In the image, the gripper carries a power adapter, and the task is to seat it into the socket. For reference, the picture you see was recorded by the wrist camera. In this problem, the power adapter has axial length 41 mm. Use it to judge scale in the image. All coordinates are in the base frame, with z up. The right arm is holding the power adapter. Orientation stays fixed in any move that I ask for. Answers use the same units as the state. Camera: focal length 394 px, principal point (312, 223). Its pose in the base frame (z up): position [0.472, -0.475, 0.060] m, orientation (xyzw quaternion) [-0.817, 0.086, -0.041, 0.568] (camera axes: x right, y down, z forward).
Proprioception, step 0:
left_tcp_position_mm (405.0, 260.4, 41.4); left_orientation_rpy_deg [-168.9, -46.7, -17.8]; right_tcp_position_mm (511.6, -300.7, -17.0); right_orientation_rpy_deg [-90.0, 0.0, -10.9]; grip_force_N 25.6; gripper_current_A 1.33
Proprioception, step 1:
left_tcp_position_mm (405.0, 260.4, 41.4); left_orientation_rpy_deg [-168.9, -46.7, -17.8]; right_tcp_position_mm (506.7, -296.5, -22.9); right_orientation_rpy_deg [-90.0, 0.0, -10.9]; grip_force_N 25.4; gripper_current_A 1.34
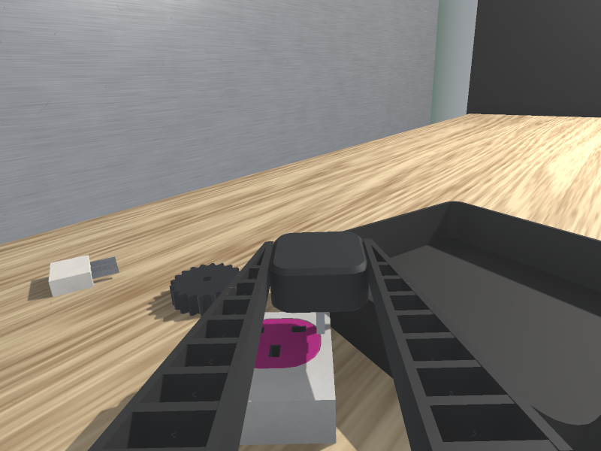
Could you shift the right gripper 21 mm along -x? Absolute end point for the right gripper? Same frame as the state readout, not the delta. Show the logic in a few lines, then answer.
Now at (506.7, -296.5, -22.9)
Move by (-21.0, 0.0, 0.0)
x: 506.7 - 21.0 = 485.7
y: -296.5 + 0.0 = -296.5
z: -22.9 + 0.0 = -22.9
Final answer: (485.7, -296.5, -22.9)

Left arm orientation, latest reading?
[-168.9, -46.7, -17.8]

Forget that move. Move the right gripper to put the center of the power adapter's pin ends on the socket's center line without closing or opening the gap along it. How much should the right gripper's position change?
(-23.2, -1.2, 0.0)
